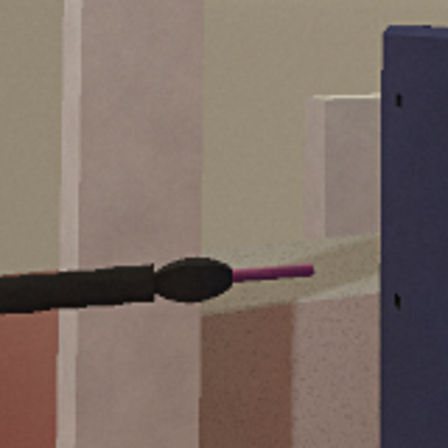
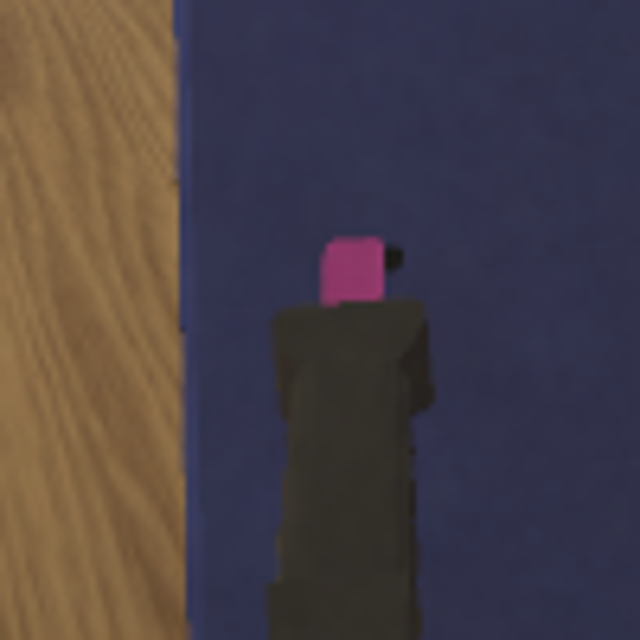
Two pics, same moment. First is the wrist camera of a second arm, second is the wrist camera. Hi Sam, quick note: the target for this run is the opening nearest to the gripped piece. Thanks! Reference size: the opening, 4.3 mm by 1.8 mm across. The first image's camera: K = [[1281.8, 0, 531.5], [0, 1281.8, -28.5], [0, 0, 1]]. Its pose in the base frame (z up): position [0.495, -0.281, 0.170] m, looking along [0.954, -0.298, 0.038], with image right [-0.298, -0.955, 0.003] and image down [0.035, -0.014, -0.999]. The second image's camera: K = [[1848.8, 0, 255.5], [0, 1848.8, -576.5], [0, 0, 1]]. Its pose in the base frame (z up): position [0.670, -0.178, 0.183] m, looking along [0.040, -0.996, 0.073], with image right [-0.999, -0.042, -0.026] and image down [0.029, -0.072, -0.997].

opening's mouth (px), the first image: [397, 301]
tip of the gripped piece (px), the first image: [312, 269]
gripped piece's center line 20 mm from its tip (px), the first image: [157, 282]
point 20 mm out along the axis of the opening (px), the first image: [247, 311]
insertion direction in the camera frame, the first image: [0.95, 0.01, 0.30]
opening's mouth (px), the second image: [374, 258]
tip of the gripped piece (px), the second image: [354, 250]
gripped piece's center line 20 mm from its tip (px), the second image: [351, 395]
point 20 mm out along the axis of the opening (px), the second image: [381, 380]
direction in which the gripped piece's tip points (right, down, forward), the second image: [0.06, 0.04, 1.00]
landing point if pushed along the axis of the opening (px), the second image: [353, 192]
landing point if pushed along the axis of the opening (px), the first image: [396, 264]
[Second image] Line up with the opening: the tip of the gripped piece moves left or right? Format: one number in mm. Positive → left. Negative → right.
-1.3
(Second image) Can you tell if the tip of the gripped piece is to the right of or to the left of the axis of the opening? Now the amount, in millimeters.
1.3 mm left
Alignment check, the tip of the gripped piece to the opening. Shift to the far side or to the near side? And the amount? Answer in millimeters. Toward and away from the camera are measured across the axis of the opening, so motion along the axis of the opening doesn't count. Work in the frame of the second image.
4.7 mm to the far side
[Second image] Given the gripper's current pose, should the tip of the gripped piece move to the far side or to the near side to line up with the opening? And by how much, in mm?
4.7 mm to the far side
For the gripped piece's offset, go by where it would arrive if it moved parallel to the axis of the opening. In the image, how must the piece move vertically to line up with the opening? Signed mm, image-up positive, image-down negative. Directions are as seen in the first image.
-4.9 mm
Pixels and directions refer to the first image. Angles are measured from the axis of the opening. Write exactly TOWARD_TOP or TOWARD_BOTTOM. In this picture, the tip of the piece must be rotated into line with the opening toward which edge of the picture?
TOWARD_BOTTOM
